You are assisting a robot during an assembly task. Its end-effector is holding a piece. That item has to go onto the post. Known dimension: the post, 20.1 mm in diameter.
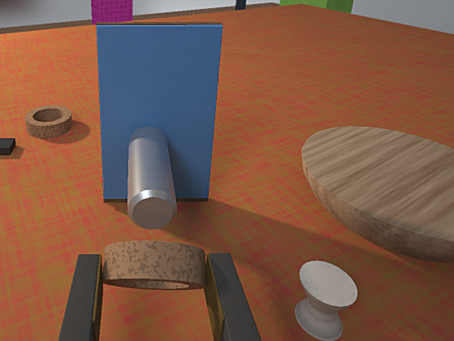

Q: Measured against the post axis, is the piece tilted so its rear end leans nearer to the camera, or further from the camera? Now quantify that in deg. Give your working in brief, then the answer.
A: If it were straight, the piece would be seen about 46° from end-on
It's seen about 81° from end-on
Its rear end leans 81 - 46 = 35° further from the camera, so its leading end points nearer to the camera
So: 35 degrees further

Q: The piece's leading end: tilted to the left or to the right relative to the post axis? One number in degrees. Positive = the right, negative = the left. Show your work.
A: Leading end at (154, 250)
10 mm back along its center line: (153, 281)
If it were straight, that would be at (156, 273)
The difference has a component of 2.6 px to the left
At about 2.9 px/mm, that's 2.6 / 2.9 = 0.9 mm
Its rear end leans asin(0.9 / 10) = 5° that way, so its leading end points to the right
So: 5

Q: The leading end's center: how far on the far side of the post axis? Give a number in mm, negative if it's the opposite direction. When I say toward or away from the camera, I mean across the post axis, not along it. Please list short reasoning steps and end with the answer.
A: Leading end at (154, 250), post at (152, 213)
Gap along the axis ≈ 14.7 mm
Pushed straight on, it lands at (152, 221)
Its miss has a component of 8.1 px further from the camera
Scale that way ≈ 1.98 px/mm
Offset = 8.1 / 1.98 = 4.1 mm
So: 4.1

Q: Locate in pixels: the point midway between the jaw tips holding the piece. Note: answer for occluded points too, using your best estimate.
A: (154, 272)

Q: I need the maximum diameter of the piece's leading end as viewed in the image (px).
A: 100

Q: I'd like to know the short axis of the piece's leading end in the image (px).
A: 18

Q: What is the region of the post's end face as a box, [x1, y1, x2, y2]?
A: [132, 197, 172, 229]

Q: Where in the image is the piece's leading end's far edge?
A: (157, 258)

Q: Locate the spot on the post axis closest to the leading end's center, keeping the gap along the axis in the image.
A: (154, 241)

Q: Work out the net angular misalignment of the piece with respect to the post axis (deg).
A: 35
